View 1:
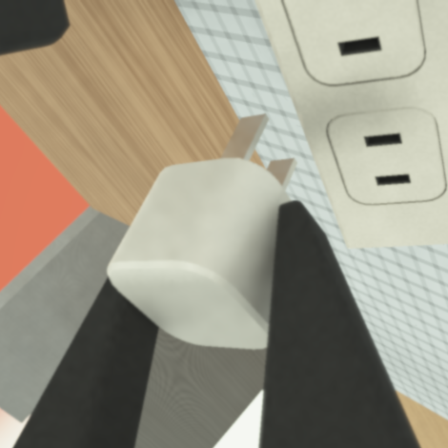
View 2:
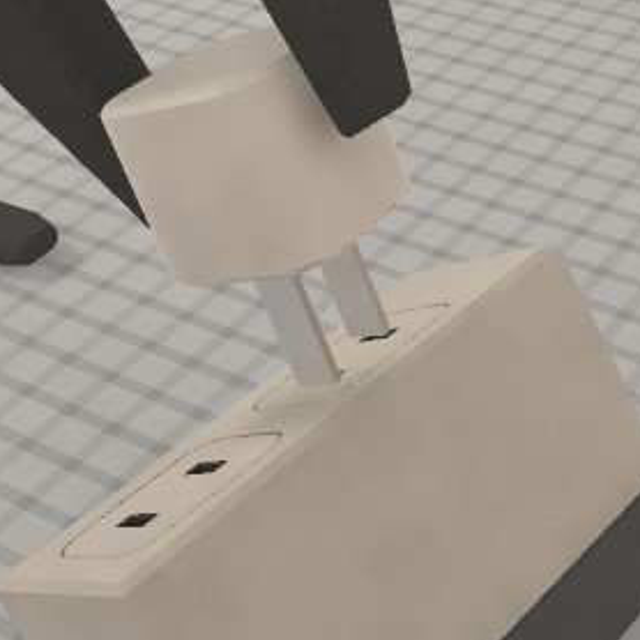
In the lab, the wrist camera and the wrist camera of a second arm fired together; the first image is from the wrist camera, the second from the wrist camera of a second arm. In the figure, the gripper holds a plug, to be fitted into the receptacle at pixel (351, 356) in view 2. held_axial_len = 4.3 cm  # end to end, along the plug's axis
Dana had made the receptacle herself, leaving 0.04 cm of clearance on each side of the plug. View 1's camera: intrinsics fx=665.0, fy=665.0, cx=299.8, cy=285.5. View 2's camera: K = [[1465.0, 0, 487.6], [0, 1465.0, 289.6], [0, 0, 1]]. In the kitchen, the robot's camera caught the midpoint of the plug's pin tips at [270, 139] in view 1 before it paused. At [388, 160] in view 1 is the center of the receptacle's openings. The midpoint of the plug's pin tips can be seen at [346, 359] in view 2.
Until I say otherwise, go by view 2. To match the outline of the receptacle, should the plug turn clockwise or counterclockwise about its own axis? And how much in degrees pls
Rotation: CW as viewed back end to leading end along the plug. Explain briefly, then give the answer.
Across its leading end, its midline runs from [328, 360] to [365, 357]
Matched to the receptacle, that would run from [331, 357] to [362, 360]
So it's rolled about 11° counterclockwise
=> clockwise, 11°

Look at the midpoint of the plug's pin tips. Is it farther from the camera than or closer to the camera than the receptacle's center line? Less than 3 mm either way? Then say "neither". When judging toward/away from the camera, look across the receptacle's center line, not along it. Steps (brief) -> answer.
View 2: leading end at [346, 359], receptacle at [351, 356]
View 1: leading end at [270, 139], receptacle at [388, 160]
Let g be the gap along the axis, d the offset away from view 2's camera, and s the offset to the right in view 2
s ≈ -0.8 mm
In view 2 it looks 0.0 mm out along the axis: 0.97 g + 0.24 d = 0.0
In view 1 it looks -25.0 mm across the axis (right is positive): 0.94 d - 0.34 s = -25.0
Solving: g = 6.7 mm, d = -26.9 mm
=> closer

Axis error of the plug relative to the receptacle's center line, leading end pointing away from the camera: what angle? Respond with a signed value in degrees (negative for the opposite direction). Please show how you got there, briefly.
If it were straight, the plug would be seen about 76° from end-on
It's seen about 68° from end-on
Its back end leans 76 - 68 = 8° closer to the camera, so its leading end points farther from the camera
=> +8
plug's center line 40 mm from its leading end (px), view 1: [196, 296]
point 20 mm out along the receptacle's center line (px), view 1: [380, 230]
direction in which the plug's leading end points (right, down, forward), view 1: [0.31, -0.82, 0.47]
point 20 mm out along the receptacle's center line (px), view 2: [290, 241]
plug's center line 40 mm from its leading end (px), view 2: [232, 83]
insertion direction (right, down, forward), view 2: [0.44, 0.87, 0.24]
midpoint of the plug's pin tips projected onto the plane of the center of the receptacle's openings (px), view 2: [368, 400]
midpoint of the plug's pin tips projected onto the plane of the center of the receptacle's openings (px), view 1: [275, 117]
